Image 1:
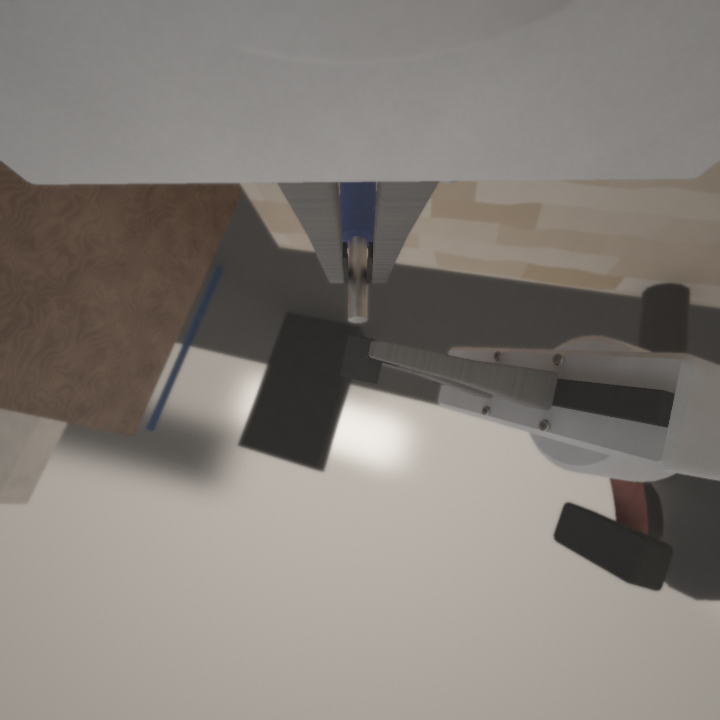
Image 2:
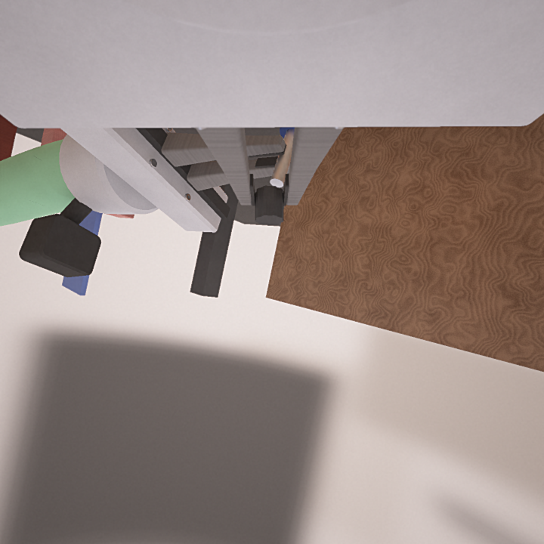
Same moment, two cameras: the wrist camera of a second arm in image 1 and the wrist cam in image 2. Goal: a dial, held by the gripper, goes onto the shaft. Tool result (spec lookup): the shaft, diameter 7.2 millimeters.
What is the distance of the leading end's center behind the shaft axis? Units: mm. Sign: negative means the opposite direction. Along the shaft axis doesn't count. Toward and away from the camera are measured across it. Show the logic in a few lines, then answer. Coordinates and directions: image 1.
Image 1: leading end at (367, 339), shaft at (357, 319)
Image 2: leading end at (269, 191), shaft at (276, 183)
Let g be the gap along the axis, d the offset away from image 1's camera, and s the offset to the right in image 1
s ≈ 3.5 mm
In image 1 it looks 7.2 mm out along the axis: 0.94 g + 0.34 d = 7.2
In image 2 it looks -2.2 mm across the axis (right is positive): 0.85 d - 0.53 s = -2.2
Solving: g = 7.8 mm, d = -0.4 mm
=> -0.4
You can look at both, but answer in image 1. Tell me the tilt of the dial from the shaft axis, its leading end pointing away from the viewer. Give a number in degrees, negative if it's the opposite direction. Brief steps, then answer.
If it were straight, the dial would be seen about 73° from end-on
It's seen about 85° from end-on
Its back end leans 85 - 73 = 12° away from the viewer, so its leading end points toward the viewer
=> -12
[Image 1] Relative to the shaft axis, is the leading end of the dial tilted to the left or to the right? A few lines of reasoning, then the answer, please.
Leading end at (367, 339)
10 mm back along its center line: (361, 365)
If it were straight, that would be at (367, 365)
The difference has a component of 6.0 px to the left
At about 2.73 px/mm, that's 6.0 / 2.73 = 2.2 mm
Its back end leans asin(2.2 / 10) = 13° that way, so its leading end points to the right
=> right
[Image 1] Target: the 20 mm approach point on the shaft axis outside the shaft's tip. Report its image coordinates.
(357, 372)
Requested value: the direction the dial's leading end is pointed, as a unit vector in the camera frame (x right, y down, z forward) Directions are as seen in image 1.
[0.22, -0.98, 0.02]
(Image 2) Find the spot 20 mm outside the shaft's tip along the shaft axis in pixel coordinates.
(266, 216)
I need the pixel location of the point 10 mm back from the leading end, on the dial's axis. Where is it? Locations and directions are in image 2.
(269, 210)
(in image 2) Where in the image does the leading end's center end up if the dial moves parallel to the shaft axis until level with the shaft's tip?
(273, 178)
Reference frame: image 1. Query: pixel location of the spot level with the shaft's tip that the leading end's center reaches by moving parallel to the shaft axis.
(367, 319)
